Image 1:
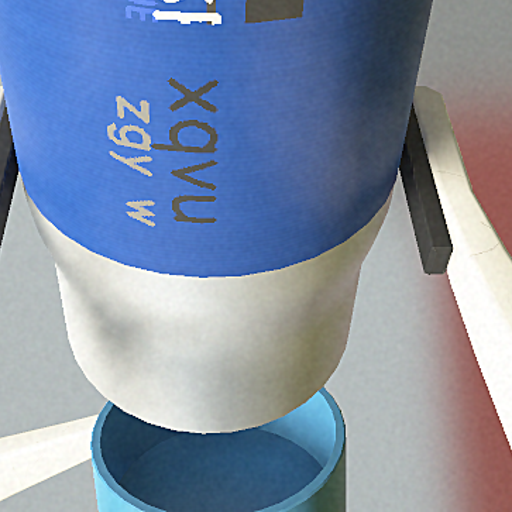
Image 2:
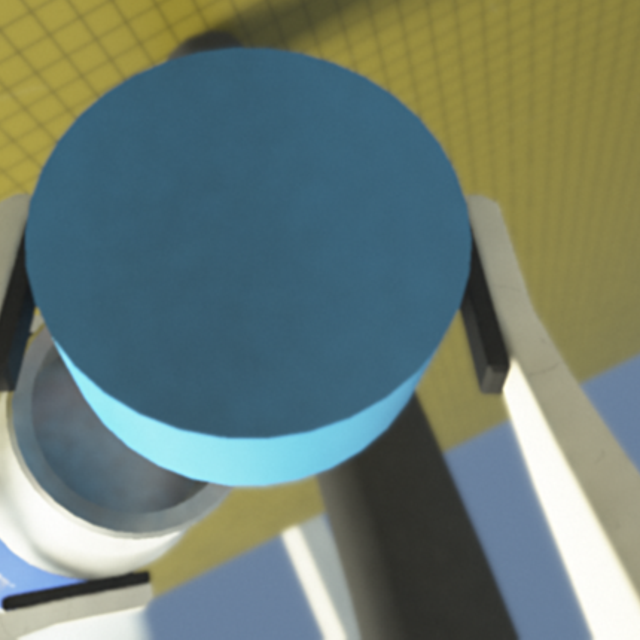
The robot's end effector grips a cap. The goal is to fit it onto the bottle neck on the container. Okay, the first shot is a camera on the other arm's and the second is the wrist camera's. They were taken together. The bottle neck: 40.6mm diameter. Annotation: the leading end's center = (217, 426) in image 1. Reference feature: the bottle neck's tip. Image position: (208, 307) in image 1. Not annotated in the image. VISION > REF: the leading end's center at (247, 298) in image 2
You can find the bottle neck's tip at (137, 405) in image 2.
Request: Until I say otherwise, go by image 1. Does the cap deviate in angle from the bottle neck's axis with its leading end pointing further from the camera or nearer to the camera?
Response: Further
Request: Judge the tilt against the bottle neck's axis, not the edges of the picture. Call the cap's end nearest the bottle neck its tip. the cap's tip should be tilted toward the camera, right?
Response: yes
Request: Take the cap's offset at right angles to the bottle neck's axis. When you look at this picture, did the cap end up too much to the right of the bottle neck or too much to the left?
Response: right
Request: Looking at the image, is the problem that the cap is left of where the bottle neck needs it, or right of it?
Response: It's right of it.
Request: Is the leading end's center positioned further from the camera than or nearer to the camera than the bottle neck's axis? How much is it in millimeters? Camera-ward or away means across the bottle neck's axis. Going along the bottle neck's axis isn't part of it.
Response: Further, 4.4 mm
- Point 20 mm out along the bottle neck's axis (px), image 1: (208, 386)
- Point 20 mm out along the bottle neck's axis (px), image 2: (172, 364)
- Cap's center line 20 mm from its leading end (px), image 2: (247, 219)
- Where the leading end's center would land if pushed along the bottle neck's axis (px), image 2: (161, 392)
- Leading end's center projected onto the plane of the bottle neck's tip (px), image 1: (219, 283)
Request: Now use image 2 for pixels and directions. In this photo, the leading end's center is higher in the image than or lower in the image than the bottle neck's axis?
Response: Higher
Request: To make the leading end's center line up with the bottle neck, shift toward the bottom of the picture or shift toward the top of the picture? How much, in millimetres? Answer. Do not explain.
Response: Down, 2.6 mm
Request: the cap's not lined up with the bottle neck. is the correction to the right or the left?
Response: to the left
